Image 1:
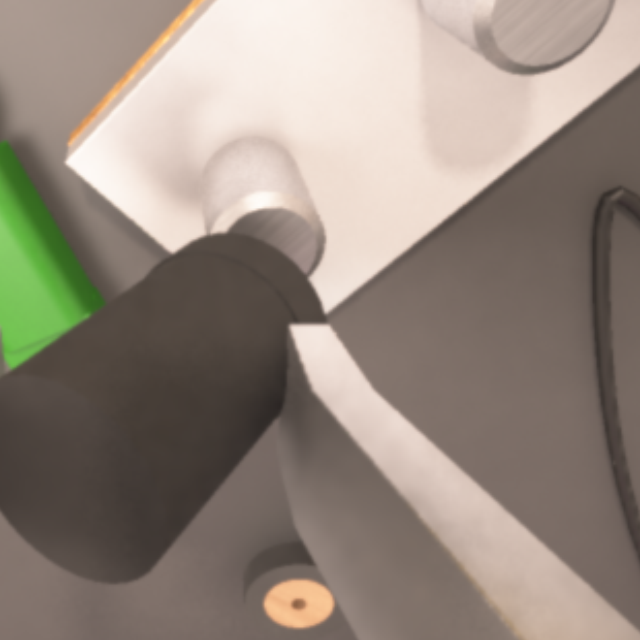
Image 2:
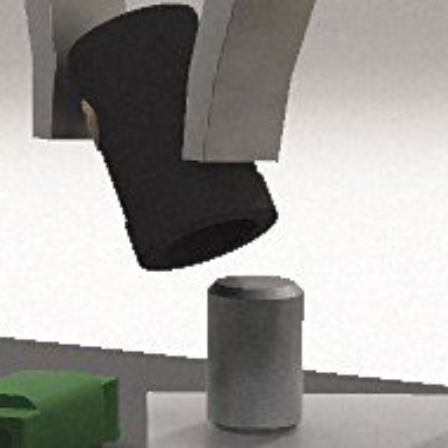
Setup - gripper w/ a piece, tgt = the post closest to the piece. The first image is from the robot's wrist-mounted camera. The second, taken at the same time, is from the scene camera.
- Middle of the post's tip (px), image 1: (268, 251)
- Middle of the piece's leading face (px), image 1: (239, 320)
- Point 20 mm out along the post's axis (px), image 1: (284, 310)
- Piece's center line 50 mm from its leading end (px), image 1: (64, 480)
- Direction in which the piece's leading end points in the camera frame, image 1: [0.54, -0.42, 0.73]
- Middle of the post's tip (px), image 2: (254, 281)
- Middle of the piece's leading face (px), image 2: (208, 241)
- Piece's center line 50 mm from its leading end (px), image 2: (133, 39)
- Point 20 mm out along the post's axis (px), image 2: (255, 190)
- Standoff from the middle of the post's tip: 9 mm
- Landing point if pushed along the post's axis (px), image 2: (208, 282)
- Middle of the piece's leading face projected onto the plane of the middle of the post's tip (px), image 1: (234, 293)
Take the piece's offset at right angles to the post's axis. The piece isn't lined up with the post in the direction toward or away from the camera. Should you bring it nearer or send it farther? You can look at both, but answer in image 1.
Nearer
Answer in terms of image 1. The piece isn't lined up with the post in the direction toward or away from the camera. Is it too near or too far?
Too far
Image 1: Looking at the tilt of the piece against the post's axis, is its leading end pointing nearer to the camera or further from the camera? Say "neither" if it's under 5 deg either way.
Further
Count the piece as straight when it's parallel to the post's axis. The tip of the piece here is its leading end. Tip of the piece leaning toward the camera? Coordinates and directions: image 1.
No
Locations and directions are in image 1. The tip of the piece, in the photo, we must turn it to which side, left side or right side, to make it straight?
left
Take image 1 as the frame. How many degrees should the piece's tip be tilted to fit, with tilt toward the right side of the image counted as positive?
-30.0°
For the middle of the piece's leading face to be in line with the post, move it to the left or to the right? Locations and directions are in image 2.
Right
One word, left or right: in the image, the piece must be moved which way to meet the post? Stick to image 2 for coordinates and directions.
right
